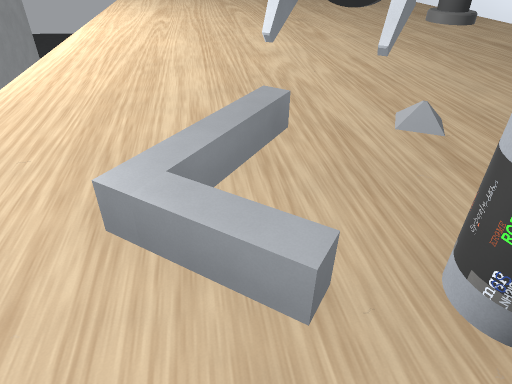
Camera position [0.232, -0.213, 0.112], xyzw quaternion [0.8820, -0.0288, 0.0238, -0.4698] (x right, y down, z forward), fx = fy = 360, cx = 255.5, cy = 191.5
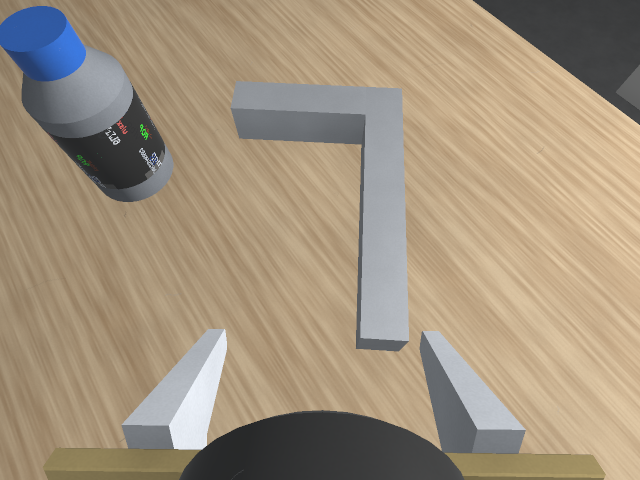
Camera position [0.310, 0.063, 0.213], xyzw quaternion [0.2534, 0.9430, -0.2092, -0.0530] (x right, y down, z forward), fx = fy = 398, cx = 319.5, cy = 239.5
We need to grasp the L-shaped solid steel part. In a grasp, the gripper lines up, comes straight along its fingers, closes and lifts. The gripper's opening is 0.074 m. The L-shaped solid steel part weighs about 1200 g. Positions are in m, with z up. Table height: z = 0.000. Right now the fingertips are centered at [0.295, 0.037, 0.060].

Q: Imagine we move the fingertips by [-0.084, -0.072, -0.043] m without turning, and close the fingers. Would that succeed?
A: Yes

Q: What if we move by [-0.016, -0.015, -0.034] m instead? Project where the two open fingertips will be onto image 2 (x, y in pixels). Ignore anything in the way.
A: [258, 307] and [413, 309]

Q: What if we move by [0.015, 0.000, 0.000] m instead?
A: [189, 358] and [387, 360]

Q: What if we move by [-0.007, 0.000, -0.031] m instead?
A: [255, 343] and [418, 344]

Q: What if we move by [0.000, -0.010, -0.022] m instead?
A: [227, 327] and [395, 329]
